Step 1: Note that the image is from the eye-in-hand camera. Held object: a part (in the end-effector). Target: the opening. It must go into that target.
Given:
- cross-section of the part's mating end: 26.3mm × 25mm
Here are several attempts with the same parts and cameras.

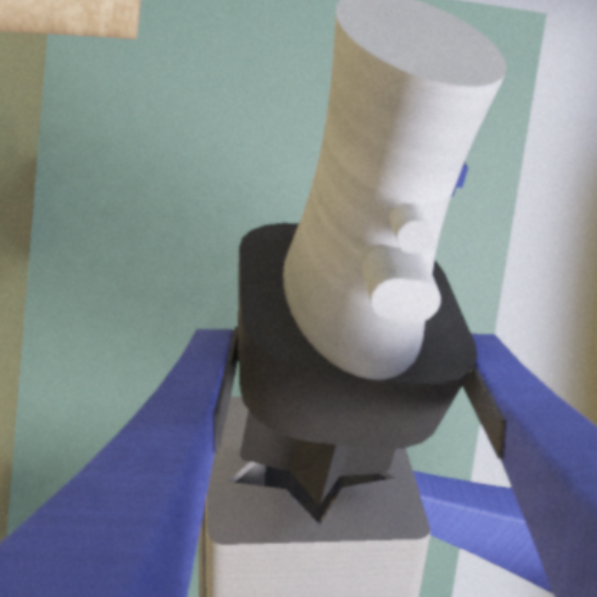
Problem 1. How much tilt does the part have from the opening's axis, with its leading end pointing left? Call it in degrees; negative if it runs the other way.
7
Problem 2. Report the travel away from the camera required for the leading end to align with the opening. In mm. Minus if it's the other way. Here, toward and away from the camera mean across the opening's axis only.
2
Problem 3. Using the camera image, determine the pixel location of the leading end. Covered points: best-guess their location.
(311, 450)

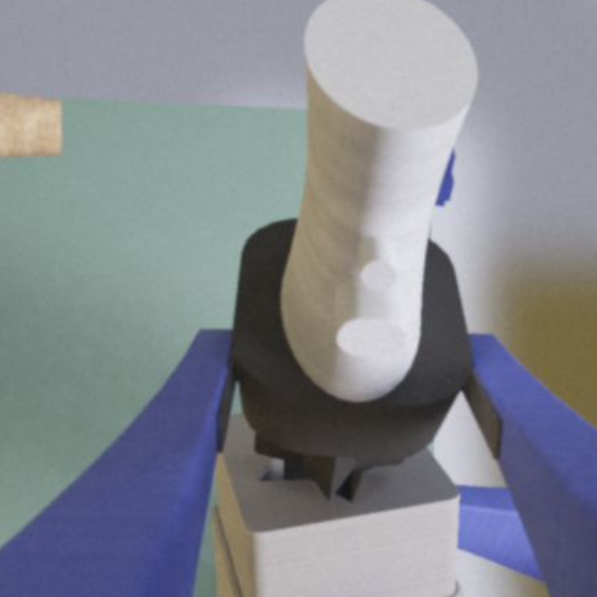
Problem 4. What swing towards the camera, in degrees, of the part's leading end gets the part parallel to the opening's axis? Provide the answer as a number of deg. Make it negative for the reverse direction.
17
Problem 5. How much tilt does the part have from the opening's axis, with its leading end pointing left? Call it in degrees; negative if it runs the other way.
7
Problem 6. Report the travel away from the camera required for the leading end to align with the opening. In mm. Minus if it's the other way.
2
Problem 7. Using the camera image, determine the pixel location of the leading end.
(327, 441)

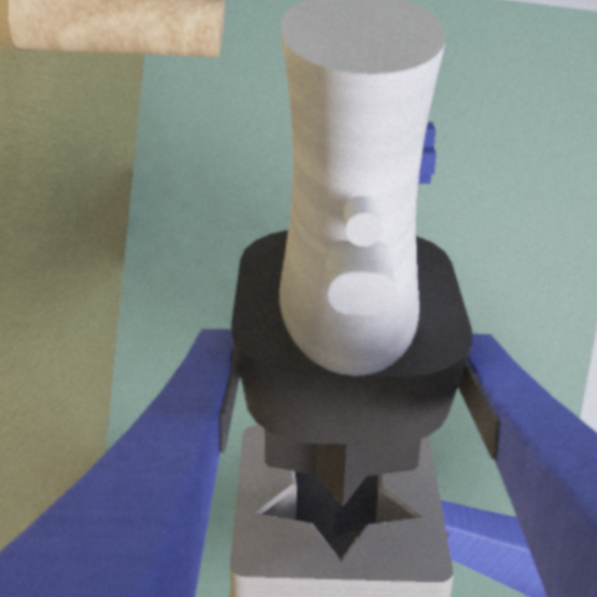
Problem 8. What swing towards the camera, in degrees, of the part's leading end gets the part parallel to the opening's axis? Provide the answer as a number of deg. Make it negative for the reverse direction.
0
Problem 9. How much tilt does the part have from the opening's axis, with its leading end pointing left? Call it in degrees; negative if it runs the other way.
0
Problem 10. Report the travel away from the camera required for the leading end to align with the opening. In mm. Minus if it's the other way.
0
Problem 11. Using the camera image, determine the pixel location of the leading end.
(340, 452)

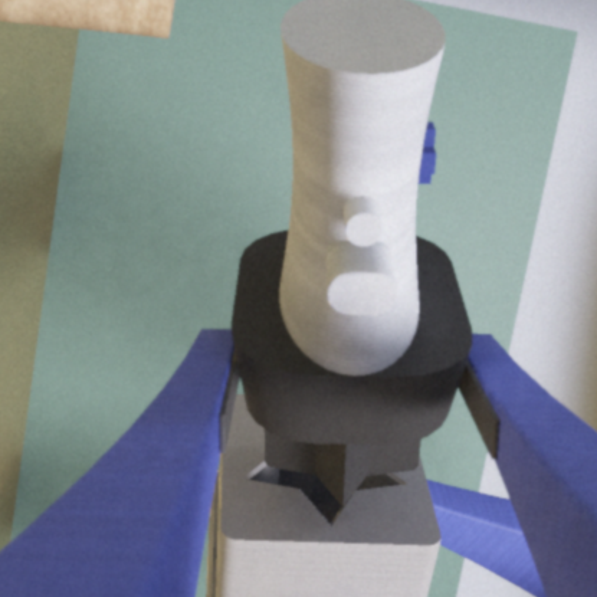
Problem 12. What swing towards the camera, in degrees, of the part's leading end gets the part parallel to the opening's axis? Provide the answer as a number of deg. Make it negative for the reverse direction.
1
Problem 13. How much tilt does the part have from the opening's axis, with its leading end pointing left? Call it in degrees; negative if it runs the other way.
-4
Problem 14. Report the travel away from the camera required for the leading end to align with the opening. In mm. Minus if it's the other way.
3
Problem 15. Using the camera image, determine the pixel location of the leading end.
(340, 452)

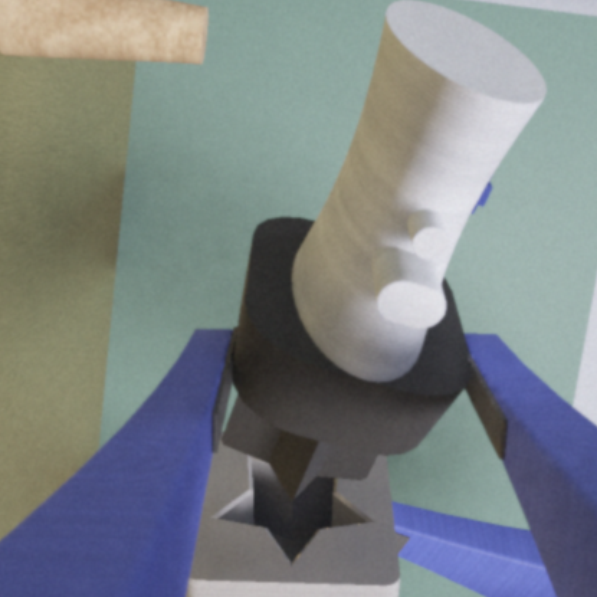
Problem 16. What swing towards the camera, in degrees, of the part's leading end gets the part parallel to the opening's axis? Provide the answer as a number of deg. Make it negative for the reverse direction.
0
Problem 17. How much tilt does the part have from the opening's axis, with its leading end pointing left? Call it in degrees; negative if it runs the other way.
17
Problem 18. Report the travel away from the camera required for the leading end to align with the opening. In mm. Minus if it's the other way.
2
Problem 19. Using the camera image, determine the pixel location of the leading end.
(293, 446)

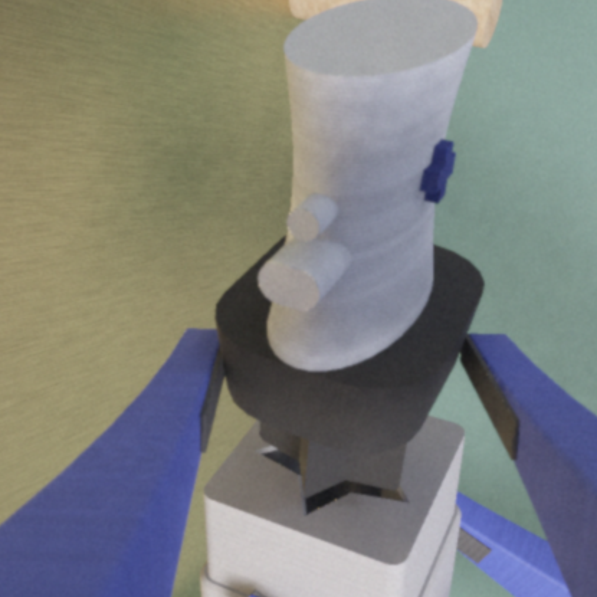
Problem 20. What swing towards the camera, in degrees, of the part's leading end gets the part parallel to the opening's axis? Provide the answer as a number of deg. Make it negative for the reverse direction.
1
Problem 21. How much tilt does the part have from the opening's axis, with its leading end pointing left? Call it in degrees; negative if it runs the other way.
3
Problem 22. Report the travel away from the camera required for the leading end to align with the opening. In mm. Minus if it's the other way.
2
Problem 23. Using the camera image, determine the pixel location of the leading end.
(335, 450)

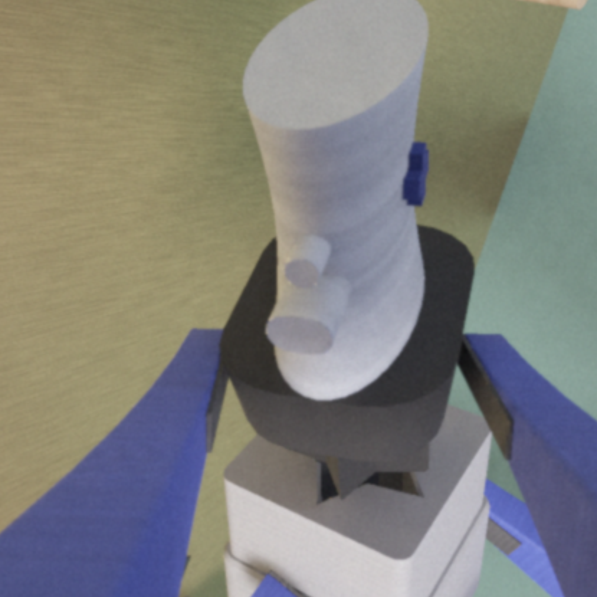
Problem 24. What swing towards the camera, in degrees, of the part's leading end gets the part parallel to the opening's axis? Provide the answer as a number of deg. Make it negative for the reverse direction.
5
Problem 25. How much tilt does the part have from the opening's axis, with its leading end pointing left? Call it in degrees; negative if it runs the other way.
-3
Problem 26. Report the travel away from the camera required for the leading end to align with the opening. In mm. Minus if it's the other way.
2
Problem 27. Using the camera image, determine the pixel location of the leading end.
(358, 442)

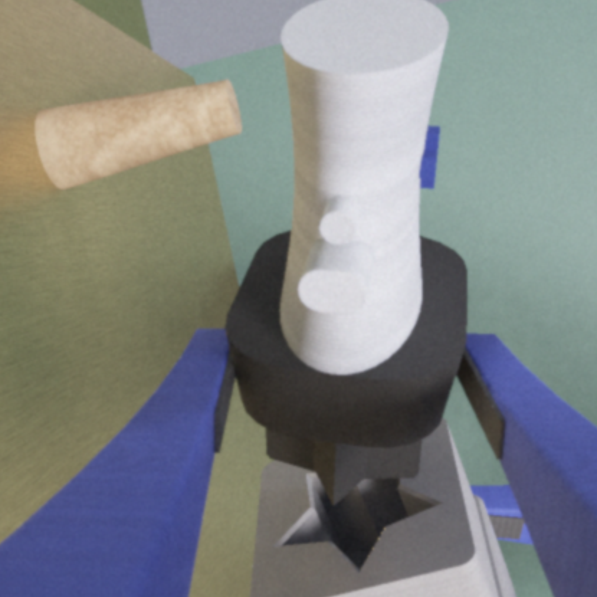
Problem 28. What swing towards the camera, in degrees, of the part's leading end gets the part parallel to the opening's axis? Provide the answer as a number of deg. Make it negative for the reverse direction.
9
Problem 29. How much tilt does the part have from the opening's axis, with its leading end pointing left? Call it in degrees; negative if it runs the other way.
19
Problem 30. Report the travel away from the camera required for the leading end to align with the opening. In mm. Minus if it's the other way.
-6
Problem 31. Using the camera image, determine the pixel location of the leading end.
(343, 452)
